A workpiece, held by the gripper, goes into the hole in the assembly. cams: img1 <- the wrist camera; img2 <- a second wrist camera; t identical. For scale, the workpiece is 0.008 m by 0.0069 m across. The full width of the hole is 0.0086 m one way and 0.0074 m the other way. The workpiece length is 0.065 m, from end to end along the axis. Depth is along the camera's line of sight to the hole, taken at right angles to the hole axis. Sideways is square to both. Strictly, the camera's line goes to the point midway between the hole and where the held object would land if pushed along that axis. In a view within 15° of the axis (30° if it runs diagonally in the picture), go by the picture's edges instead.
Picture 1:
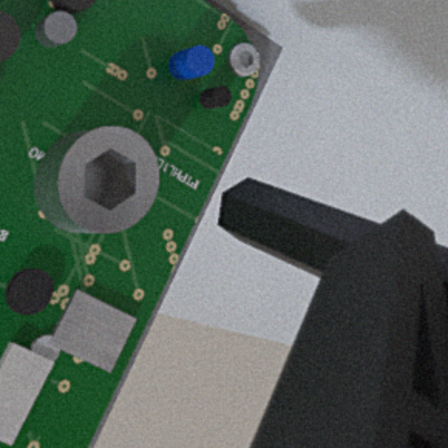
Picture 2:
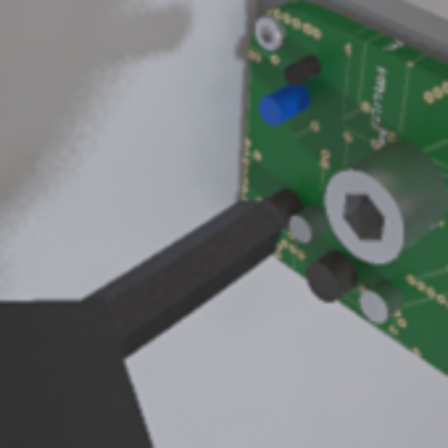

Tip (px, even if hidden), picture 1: (241, 207)
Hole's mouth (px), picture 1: (110, 179)
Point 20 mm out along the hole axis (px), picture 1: (170, 174)
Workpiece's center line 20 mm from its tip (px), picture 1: (330, 243)
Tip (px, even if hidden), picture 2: (259, 224)
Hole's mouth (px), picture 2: (363, 217)
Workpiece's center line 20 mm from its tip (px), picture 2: (154, 296)
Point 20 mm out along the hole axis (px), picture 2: (264, 283)
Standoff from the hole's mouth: 21.3 mm
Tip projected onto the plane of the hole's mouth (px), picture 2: (369, 156)
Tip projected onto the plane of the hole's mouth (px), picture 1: (171, 208)
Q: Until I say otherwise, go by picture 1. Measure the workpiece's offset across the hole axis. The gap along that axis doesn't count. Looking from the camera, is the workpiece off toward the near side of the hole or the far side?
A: Far side
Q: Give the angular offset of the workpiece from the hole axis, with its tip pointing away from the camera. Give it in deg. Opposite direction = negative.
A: -2
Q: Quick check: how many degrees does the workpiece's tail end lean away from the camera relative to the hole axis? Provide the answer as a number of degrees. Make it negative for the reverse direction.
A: +2
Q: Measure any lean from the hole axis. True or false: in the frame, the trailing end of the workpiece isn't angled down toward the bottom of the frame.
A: False
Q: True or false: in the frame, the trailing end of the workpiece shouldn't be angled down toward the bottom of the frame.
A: True
